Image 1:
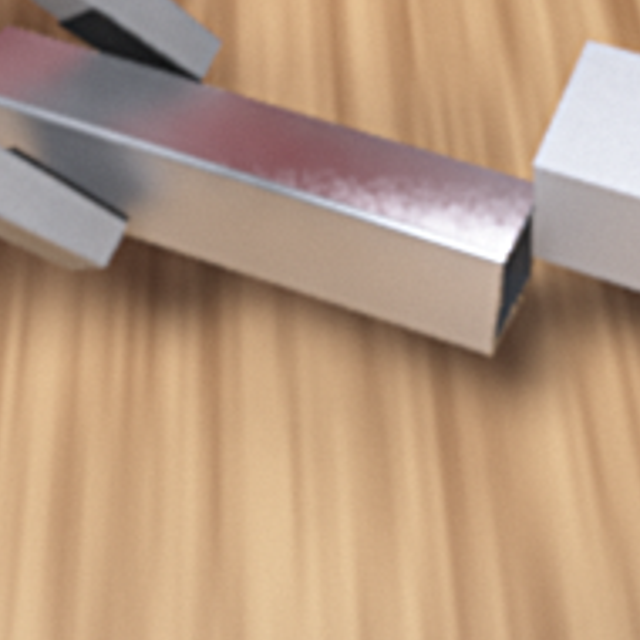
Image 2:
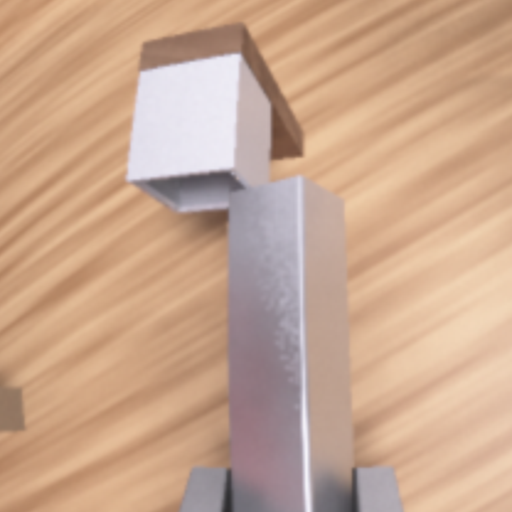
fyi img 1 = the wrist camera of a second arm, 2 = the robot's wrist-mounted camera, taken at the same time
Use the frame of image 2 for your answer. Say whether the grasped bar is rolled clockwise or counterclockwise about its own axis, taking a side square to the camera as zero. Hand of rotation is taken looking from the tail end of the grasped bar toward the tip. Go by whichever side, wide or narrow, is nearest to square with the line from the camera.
counterclockwise
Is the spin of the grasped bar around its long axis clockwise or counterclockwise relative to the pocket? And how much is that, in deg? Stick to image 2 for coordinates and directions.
counterclockwise, 19 degrees
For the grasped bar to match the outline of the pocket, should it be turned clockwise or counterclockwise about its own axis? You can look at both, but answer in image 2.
clockwise
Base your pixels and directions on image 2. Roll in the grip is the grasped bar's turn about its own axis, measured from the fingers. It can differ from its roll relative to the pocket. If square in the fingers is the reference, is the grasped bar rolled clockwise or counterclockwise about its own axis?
counterclockwise
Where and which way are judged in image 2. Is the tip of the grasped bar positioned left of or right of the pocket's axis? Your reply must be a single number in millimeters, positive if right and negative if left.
20
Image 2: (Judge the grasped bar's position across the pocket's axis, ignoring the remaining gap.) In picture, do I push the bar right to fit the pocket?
No
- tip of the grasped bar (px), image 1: (517,269)
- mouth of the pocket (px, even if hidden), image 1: (559,149)
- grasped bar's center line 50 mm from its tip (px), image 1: (225,177)
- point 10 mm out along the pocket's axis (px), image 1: (499,131)
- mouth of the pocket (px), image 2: (201,193)
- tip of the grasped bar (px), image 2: (287,197)
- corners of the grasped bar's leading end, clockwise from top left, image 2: (226,193), (301,175), (346,201), (276,215)
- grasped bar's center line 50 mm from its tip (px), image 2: (291,420)
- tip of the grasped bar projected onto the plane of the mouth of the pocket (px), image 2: (287,196)
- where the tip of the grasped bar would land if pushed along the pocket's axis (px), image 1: (519,269)
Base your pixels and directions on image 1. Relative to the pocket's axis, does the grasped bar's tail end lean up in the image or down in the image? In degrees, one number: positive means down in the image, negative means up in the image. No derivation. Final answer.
0
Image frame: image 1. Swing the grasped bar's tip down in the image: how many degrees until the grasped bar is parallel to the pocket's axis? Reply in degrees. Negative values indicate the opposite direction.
0
